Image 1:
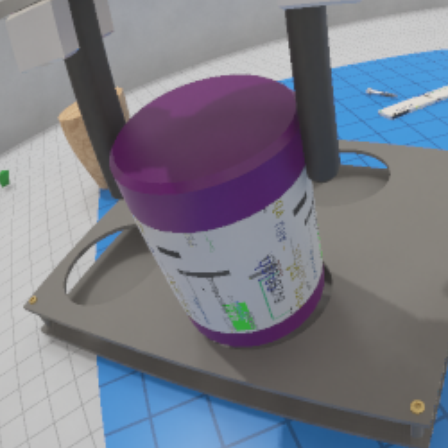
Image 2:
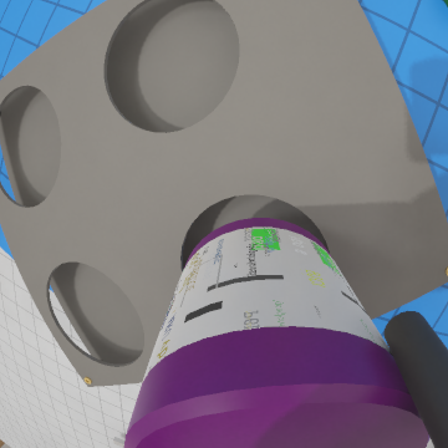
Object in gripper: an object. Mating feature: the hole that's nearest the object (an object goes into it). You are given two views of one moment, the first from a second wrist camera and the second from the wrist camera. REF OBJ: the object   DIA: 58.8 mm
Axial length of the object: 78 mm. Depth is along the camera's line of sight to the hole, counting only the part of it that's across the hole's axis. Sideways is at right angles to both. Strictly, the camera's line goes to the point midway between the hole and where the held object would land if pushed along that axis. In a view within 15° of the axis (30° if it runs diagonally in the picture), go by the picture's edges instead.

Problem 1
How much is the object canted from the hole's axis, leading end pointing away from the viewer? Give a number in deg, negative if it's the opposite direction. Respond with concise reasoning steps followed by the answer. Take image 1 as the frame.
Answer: If it were straight, the object would be seen about 48° from end-on
It's seen about 39° from end-on
Its back end leans 48 - 39 = 9° toward the viewer, so its leading end points away from the viewer
Answer: 9
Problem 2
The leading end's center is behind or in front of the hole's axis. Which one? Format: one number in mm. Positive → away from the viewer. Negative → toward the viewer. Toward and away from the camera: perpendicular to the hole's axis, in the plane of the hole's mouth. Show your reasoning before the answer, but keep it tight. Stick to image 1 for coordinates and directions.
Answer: Image 1: leading end at [253, 285], hole at [260, 291]
Image 2: leading end at [260, 287], hole at [254, 269]
Let g be the gap along the axis, d the offset away from image 1's camera, and s the offset to the right in image 1
s ≈ -2.1 mm
In image 1 it looks 3.1 mm out along the axis: 0.73 g + 0.68 d = 3.1
In image 2 it looks 4.2 mm across the axis (right is positive): -0.98 d + 0.19 s = 4.2
Solving: g = 8.6 mm, d = -4.7 mm
Answer: -4.7
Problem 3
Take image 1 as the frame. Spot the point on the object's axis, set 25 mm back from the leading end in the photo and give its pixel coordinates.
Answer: [239, 244]
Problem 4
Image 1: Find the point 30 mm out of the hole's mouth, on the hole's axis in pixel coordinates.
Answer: [243, 236]
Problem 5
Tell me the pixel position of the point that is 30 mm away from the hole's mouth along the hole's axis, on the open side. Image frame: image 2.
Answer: [244, 305]
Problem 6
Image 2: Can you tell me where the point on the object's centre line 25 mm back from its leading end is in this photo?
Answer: [264, 327]
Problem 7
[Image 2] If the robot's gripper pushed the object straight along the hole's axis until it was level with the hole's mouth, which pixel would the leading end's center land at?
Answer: [262, 278]
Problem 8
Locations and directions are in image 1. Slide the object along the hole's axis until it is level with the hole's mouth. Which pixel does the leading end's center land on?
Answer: [258, 300]
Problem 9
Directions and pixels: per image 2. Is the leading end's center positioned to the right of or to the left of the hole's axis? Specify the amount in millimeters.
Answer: right, 4.1 mm
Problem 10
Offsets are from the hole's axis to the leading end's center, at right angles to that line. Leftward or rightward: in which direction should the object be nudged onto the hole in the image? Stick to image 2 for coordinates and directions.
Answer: Leftward
